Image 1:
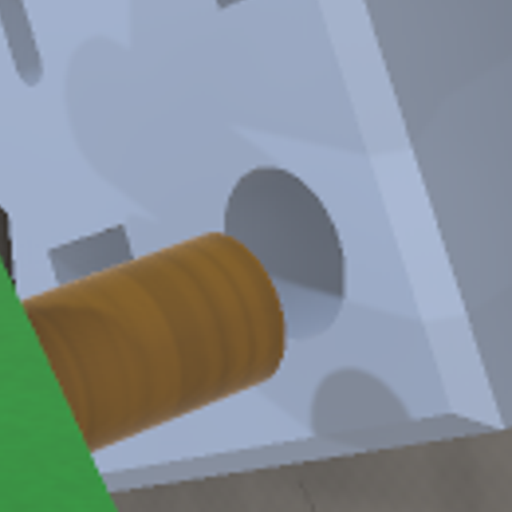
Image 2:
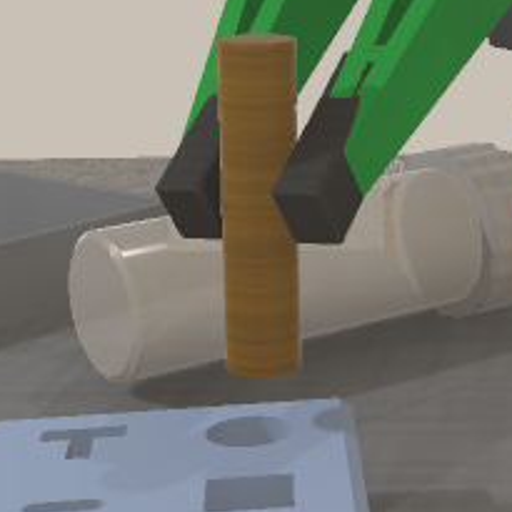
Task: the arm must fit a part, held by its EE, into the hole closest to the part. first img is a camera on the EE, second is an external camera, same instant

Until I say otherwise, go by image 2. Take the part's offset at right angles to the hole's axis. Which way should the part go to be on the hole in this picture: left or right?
left
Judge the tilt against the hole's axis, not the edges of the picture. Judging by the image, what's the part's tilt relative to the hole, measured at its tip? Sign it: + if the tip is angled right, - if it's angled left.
-2.0°
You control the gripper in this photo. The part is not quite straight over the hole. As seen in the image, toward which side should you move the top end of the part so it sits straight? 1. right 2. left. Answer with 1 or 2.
2
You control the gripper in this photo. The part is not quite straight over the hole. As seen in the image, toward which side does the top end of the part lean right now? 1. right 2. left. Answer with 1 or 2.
1
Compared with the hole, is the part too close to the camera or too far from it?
Too far
